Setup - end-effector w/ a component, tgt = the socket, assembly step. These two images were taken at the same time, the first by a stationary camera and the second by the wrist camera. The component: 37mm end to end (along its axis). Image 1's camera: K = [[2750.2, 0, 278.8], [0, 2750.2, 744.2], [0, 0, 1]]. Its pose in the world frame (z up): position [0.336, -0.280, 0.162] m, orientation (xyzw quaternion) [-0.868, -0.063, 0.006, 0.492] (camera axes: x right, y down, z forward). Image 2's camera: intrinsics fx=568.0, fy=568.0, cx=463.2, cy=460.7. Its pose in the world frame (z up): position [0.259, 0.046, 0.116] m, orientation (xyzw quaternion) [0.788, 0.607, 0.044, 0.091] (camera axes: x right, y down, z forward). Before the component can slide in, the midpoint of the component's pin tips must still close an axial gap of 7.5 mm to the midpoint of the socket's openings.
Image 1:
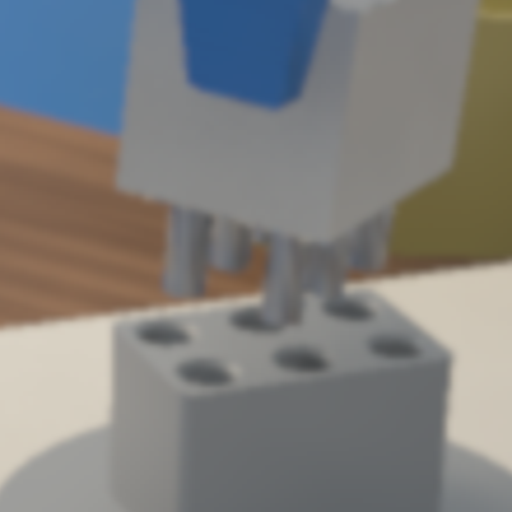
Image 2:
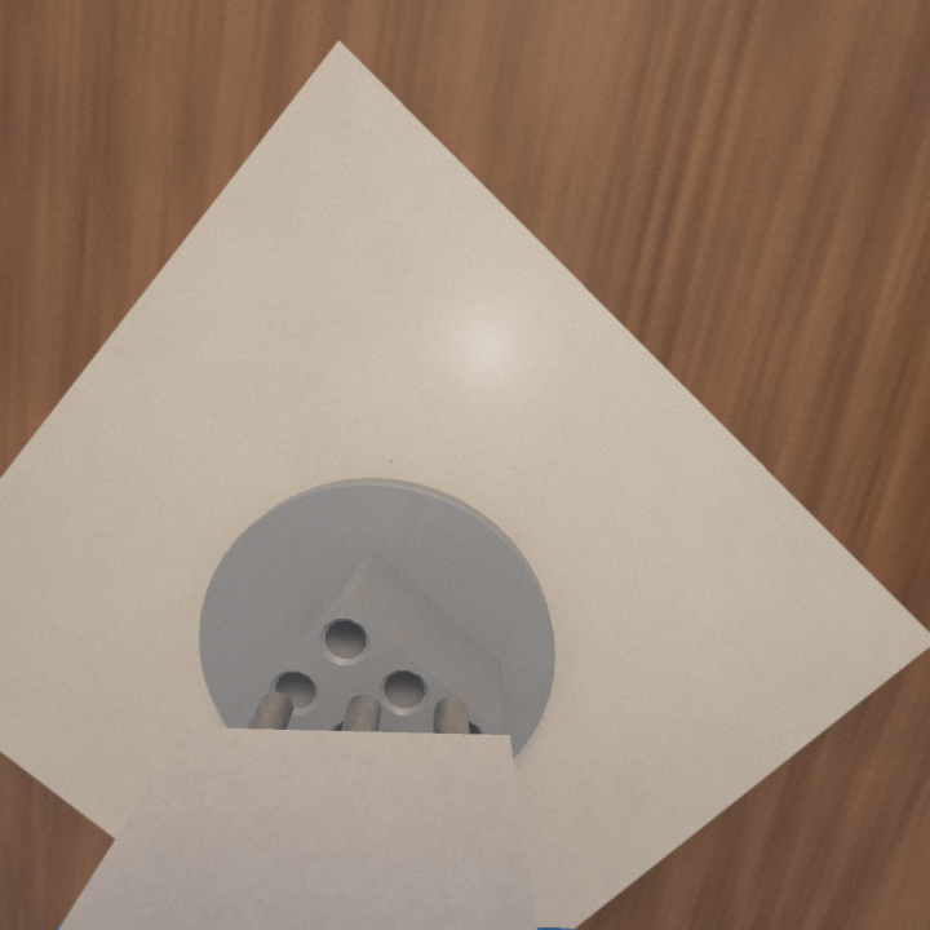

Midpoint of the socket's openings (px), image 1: (282, 339)
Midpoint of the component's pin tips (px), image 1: (275, 277)
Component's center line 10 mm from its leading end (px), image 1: (287, 193)
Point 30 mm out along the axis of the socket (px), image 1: (296, 85)
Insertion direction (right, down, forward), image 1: [-0.05, 0.86, 0.52]
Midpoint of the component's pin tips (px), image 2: (364, 745)
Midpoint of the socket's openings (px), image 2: (377, 717)
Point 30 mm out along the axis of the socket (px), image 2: (322, 905)
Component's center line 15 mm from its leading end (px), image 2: (345, 841)
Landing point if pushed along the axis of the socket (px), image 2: (374, 711)
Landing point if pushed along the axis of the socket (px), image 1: (272, 339)

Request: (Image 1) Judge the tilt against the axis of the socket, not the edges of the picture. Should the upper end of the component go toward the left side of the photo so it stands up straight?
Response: Yes

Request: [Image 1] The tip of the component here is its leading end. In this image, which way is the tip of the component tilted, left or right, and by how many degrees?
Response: Left, 5 degrees

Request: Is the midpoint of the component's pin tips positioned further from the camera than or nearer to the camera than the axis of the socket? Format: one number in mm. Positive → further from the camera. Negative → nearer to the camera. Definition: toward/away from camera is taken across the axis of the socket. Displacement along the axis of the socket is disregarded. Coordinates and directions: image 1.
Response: 0

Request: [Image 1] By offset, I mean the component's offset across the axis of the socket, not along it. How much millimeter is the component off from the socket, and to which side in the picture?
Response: 1 mm to the left

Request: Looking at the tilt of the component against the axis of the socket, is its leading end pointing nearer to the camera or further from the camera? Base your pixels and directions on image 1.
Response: Nearer

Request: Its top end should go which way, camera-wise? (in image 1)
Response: Toward the camera.

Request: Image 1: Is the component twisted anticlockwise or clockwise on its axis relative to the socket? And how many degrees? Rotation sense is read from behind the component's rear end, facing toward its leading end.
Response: 40° anticlockwise

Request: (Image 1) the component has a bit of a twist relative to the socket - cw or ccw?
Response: ccw

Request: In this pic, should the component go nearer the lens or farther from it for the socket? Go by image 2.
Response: Farther

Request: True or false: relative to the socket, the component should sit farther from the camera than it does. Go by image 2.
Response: True

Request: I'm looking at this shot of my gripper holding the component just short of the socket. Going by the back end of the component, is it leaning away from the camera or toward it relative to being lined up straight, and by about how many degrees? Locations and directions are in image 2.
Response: Away from the camera, 2°

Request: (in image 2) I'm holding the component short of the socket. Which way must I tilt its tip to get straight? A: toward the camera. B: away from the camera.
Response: B
